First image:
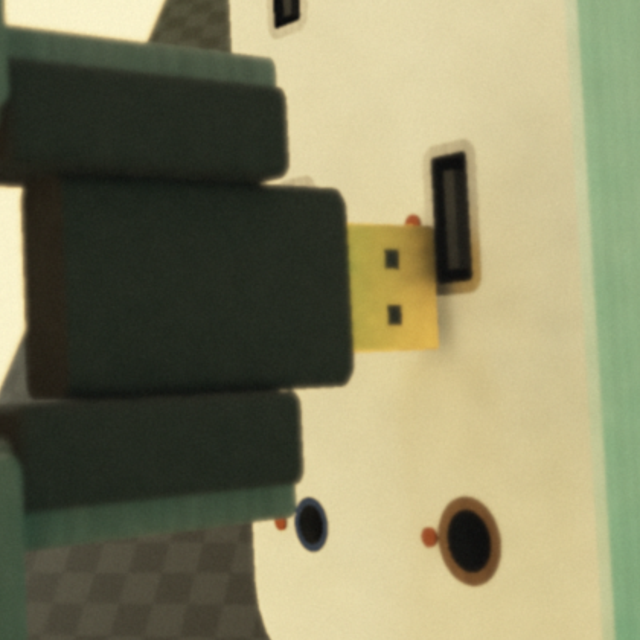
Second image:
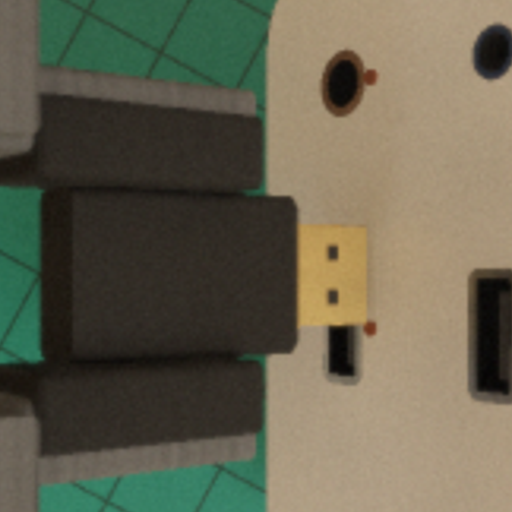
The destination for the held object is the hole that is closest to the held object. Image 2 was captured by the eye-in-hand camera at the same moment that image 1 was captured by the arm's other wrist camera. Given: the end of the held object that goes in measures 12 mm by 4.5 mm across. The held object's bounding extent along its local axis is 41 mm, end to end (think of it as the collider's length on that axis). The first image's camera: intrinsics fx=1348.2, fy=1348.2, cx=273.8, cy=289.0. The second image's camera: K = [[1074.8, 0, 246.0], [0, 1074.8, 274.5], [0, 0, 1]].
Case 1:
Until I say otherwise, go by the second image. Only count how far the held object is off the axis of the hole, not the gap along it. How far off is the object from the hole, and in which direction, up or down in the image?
6 mm up
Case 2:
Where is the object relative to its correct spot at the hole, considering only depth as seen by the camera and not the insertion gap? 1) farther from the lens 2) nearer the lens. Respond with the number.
2
